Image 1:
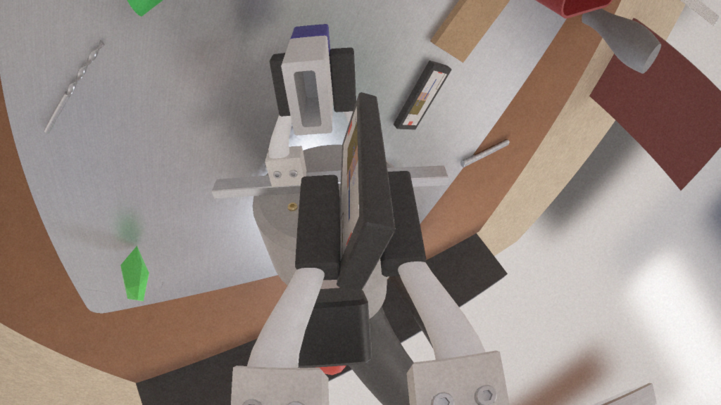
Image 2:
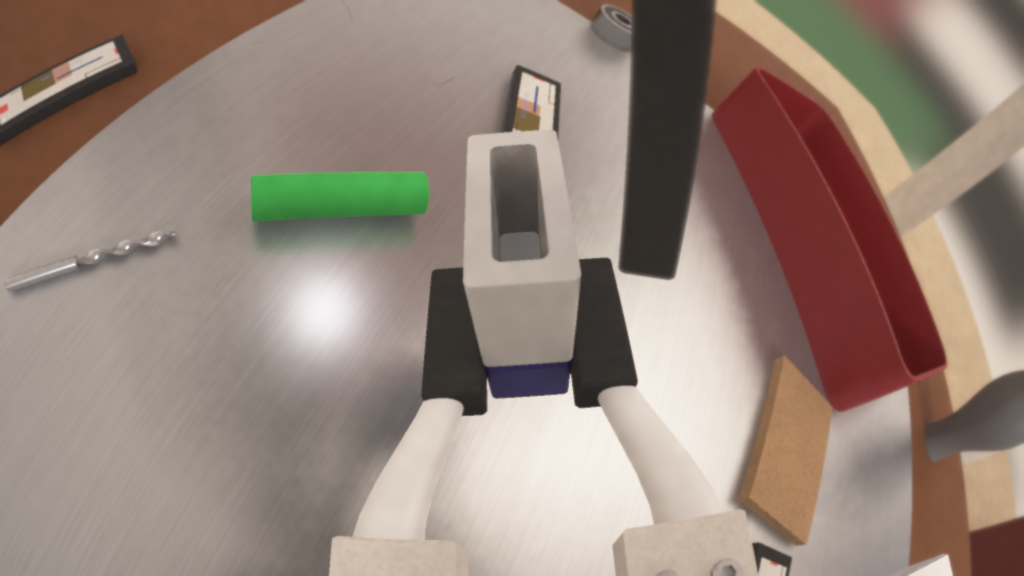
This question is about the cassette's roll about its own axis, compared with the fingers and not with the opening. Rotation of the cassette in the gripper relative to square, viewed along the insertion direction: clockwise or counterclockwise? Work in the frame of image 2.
Clockwise
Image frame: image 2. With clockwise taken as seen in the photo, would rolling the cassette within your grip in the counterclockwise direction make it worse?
No
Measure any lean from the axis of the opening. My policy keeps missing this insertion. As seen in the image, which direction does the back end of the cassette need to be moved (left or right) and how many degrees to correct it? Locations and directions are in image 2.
Right, 3 degrees
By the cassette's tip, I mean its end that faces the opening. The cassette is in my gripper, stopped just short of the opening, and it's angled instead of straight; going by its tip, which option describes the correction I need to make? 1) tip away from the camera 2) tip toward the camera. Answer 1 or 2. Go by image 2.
1
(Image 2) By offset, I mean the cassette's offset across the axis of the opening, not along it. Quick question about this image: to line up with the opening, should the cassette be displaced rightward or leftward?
It should be displaced leftward.
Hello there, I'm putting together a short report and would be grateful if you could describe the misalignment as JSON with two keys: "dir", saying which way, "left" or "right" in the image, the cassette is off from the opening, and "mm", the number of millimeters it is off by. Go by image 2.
{"dir": "right", "mm": 18.2}
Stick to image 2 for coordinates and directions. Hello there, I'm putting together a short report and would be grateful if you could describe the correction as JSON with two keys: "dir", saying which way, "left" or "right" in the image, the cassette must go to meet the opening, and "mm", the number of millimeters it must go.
{"dir": "left", "mm": 18.2}
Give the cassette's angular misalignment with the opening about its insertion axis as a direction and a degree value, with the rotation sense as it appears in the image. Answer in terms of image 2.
clockwise 19 deg
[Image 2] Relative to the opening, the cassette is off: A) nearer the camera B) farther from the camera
A
